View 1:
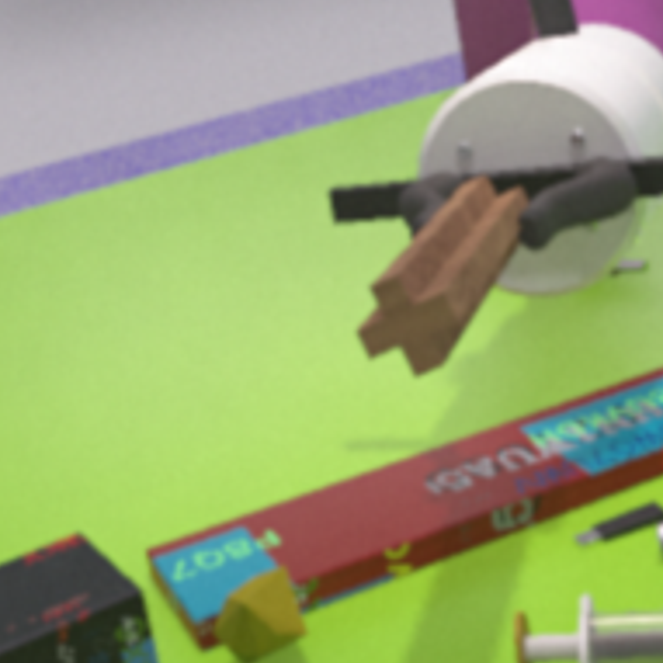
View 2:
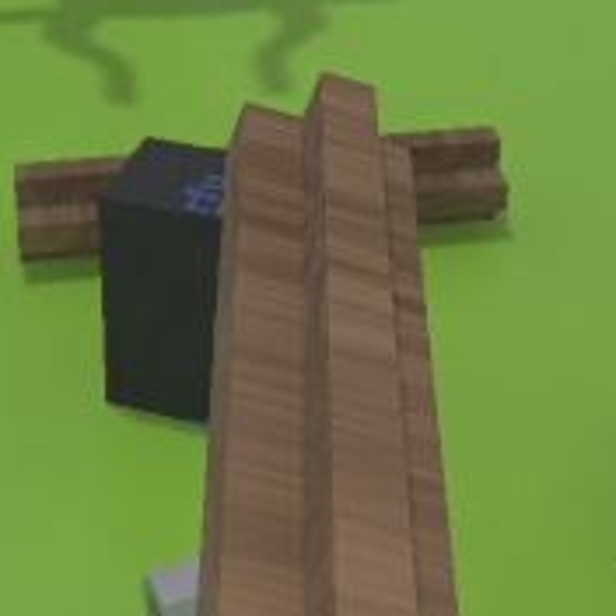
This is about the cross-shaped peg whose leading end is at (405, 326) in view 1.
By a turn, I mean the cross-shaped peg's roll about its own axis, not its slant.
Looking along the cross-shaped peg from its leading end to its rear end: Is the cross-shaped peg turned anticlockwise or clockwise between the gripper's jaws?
anticlockwise
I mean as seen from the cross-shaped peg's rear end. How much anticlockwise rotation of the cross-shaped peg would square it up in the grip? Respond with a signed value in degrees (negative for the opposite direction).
18
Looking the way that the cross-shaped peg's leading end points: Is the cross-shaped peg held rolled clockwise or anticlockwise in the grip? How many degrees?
clockwise, 18°
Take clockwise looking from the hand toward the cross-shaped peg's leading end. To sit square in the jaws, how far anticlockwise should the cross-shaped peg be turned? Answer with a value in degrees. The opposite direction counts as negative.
18
